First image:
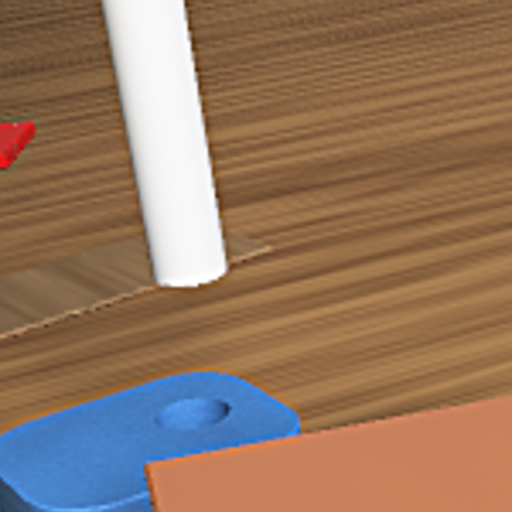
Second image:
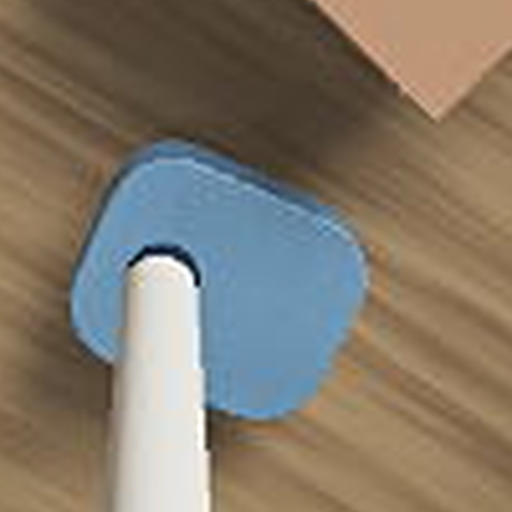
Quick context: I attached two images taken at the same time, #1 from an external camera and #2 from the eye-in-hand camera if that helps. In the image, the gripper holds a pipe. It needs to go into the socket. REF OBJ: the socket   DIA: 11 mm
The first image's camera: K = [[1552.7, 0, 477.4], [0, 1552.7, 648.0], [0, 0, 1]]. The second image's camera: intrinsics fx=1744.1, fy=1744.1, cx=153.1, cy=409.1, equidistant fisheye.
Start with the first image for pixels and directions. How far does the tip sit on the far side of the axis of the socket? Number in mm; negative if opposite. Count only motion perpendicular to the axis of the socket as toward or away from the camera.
-2.3
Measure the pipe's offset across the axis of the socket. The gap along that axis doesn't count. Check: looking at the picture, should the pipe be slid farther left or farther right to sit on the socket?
Farther left
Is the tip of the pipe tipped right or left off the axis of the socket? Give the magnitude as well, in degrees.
0°
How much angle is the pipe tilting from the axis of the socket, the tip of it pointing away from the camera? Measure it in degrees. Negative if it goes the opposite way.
0
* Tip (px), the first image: [190, 272]
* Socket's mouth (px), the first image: [192, 414]
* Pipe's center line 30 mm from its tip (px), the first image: [149, 43]
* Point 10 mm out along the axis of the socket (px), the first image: [180, 349]
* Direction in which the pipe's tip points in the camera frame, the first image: [0.07, 0.83, 0.55]
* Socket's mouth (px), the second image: [162, 278]
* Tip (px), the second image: [158, 292]
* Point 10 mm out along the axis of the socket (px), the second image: [162, 296]
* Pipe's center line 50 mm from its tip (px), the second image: [157, 417]
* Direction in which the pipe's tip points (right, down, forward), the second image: [0.01, -0.34, 0.94]
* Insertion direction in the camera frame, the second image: [0.00, -0.34, 0.94]
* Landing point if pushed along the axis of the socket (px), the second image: [158, 252]
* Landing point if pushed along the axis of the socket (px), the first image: [216, 416]
